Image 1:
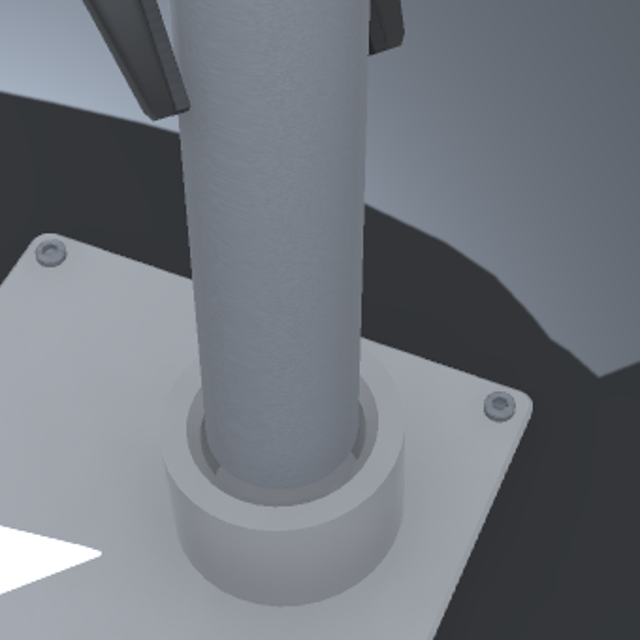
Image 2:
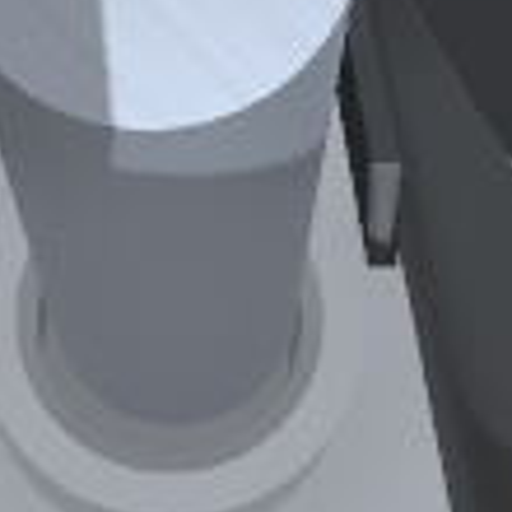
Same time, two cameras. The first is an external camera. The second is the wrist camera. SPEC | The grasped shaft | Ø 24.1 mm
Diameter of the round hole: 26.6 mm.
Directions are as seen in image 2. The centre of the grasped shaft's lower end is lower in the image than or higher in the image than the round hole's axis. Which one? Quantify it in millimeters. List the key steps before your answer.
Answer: Lower end at [174, 300], round hole at [169, 314]
Gap along the axis ≈ 1.5 mm
Pushed straight in, it lands at [173, 303]
Its miss has a component of 10.8 px up in the image
Scale that way ≈ 10.12 px/mm
Offset = 10.8 / 10.12 = 1.1 mm
Answer: Higher, 1.1 mm

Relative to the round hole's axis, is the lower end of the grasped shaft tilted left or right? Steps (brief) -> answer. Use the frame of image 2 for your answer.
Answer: Lower end at [174, 300]
50 mm back along its center line: [165, 172]
If it were straight, that would be at [186, 171]
The difference has a component of 20.6 px left
At about 12.67 px/mm, that's 20.6 / 12.67 = 1.6 mm
Its top leans asin(1.6 / 50) = 2° that way, so its lower end points right
Answer: Right
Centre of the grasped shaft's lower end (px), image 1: [282, 424]
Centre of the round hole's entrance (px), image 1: [282, 423]
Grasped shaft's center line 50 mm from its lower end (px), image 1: [276, 222]
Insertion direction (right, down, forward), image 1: [-0.05, 0.65, 0.76]
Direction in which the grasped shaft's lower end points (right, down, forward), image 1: [-0.08, 0.66, 0.75]
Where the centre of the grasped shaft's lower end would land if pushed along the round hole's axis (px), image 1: [282, 429]
